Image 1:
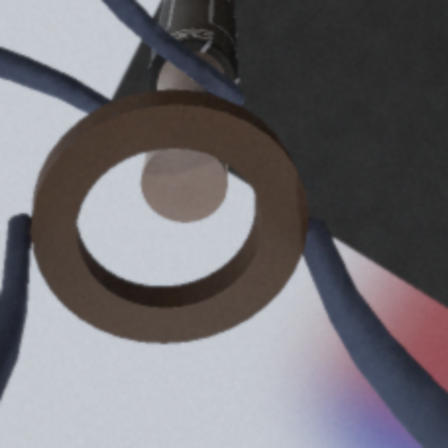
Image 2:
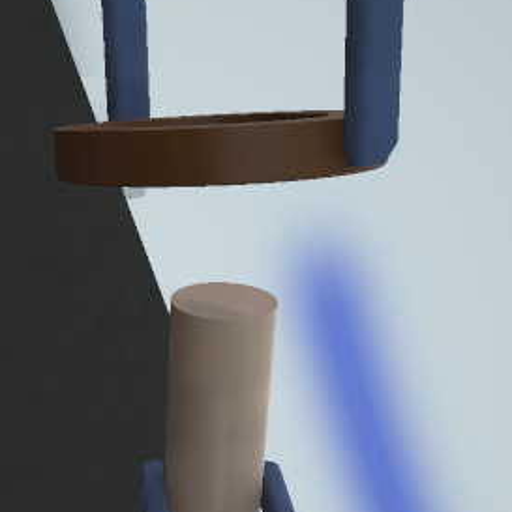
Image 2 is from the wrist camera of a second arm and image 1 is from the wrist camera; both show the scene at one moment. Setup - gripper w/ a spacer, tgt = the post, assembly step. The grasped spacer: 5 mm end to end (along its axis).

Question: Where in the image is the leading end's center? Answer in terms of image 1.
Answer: (165,211)
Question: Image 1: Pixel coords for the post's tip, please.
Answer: (183,184)
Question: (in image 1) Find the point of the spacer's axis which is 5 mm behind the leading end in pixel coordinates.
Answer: (169,229)
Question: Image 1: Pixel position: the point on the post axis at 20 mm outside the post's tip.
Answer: (178,246)
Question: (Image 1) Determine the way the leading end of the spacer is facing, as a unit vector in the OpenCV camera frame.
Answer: [0.00, -0.43, 0.90]
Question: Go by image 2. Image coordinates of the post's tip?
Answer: (224,300)
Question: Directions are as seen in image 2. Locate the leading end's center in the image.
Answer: (218,169)
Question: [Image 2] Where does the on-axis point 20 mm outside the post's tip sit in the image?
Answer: (233,140)
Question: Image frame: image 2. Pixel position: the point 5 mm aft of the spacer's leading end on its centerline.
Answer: (217,123)
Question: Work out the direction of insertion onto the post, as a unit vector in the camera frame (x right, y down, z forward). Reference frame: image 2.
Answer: [0.00, 0.90, 0.44]
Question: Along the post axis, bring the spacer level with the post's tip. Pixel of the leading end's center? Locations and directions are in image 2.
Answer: (210,312)
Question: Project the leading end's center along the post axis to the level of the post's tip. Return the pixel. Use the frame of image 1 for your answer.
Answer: (171,160)
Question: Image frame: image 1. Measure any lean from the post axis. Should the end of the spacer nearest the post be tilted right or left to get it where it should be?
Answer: right
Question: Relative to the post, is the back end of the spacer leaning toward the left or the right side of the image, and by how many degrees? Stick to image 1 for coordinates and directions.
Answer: Toward the right side, 8.6 degrees
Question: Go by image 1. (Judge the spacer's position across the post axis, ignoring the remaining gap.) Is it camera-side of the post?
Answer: Yes.
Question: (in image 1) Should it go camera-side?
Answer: No.
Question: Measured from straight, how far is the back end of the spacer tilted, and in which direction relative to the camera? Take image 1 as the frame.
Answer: 1.9°, away from the camera
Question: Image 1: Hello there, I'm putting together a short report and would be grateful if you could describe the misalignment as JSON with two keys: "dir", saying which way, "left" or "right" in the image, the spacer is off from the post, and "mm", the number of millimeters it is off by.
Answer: {"dir": "left", "mm": 2.3}
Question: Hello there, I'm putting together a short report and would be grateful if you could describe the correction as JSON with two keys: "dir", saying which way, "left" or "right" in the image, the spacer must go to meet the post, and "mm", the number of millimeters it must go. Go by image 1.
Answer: {"dir": "right", "mm": 2.3}
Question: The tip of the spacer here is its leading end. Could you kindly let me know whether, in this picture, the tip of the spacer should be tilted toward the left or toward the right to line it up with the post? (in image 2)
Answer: The tip should be tilted toward the left.
